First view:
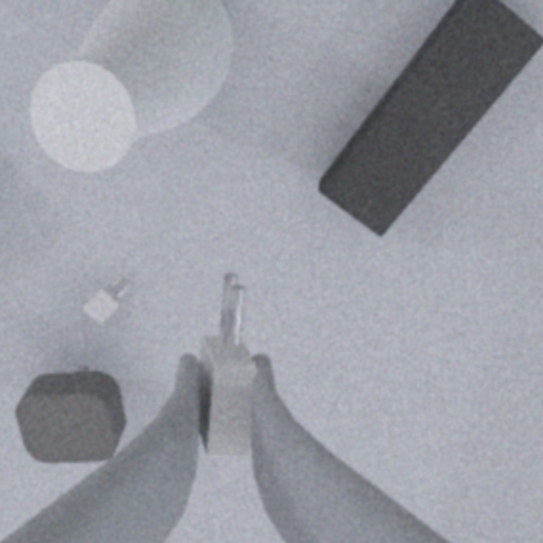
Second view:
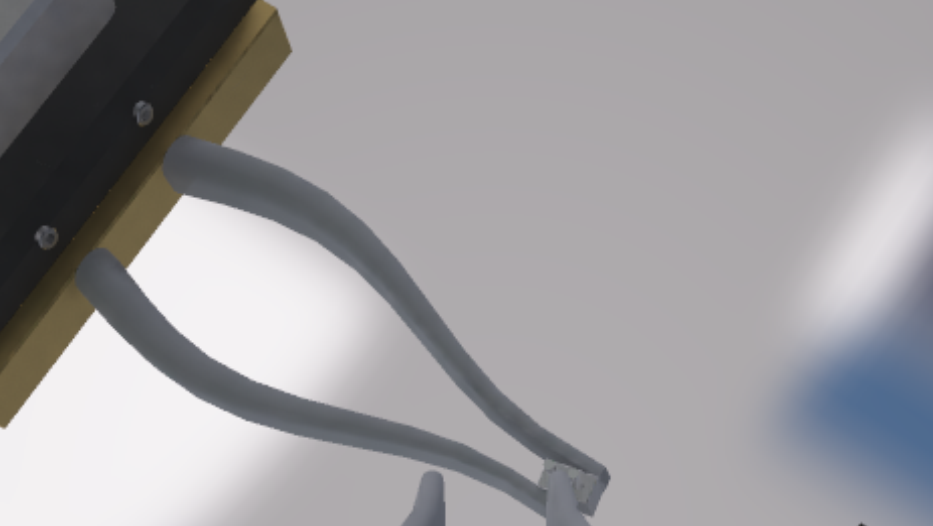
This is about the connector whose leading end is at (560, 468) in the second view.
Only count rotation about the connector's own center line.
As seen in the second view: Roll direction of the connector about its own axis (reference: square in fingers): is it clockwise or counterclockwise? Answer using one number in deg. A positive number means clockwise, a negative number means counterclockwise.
-10
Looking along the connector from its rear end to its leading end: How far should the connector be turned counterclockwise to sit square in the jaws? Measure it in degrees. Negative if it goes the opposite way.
+10
